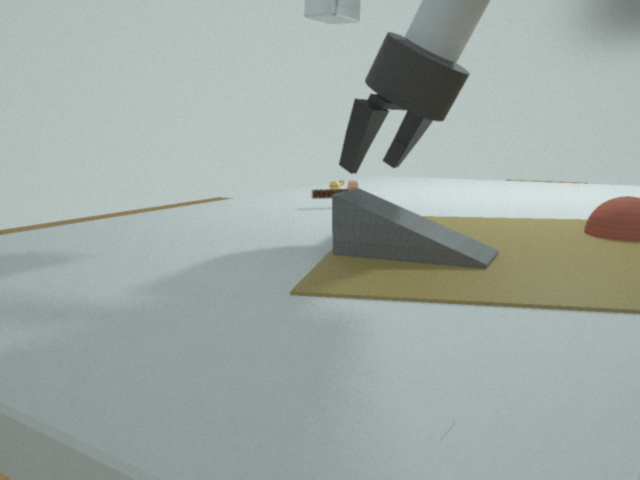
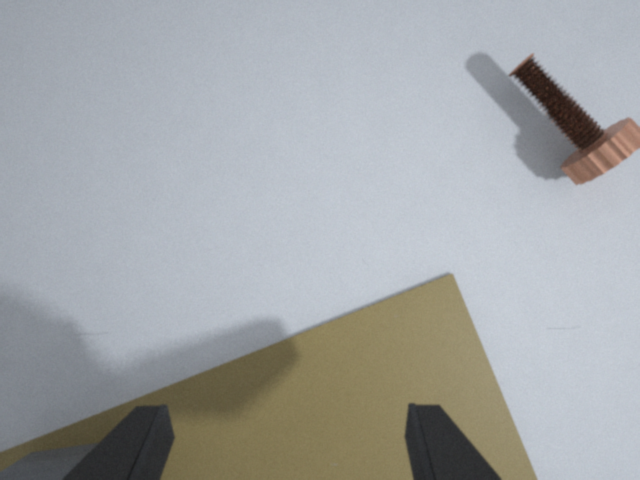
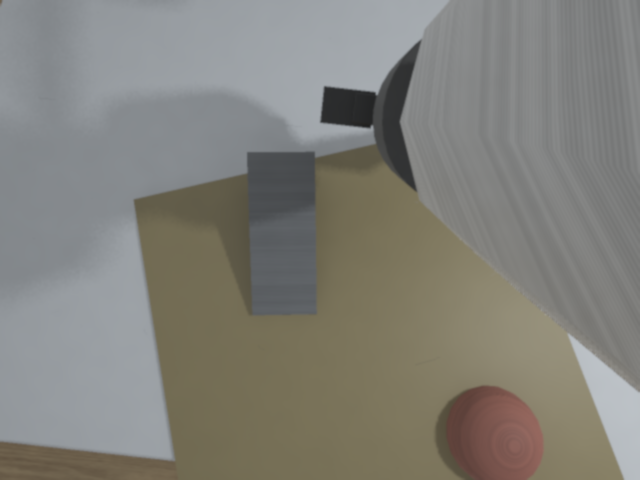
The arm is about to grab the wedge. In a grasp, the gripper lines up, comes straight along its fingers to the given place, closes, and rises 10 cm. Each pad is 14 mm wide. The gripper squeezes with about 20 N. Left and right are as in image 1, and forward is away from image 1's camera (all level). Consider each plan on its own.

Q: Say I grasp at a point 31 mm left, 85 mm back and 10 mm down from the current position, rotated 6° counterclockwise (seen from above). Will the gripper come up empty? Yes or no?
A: Yes

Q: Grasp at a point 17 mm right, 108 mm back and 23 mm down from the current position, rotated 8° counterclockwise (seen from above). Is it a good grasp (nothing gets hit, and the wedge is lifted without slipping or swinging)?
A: No.

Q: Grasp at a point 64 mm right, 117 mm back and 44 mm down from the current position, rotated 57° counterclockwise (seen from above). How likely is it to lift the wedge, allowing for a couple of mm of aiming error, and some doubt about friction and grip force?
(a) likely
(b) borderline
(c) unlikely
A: c
